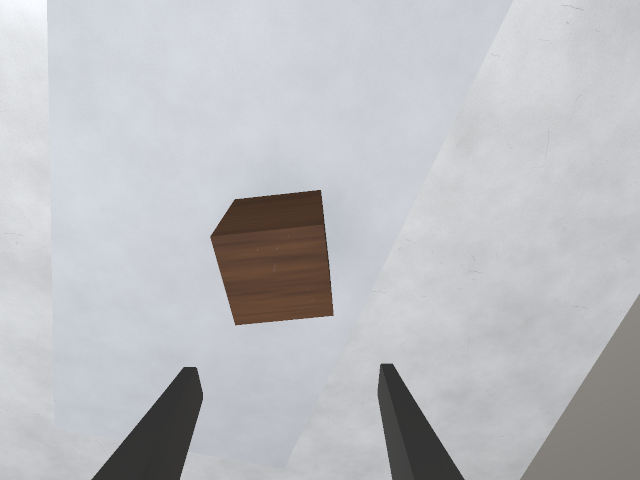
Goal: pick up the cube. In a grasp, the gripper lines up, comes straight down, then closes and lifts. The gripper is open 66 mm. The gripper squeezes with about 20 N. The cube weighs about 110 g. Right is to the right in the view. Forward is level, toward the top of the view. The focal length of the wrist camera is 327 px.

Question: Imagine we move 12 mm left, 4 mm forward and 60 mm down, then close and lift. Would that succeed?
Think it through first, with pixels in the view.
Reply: Open fingertips: (212, 283) and (337, 281)
Their height above the table: 60 mm
Way in: clear.
Between the pads: nothing. They close 3 mm short of it.
Answer: No.
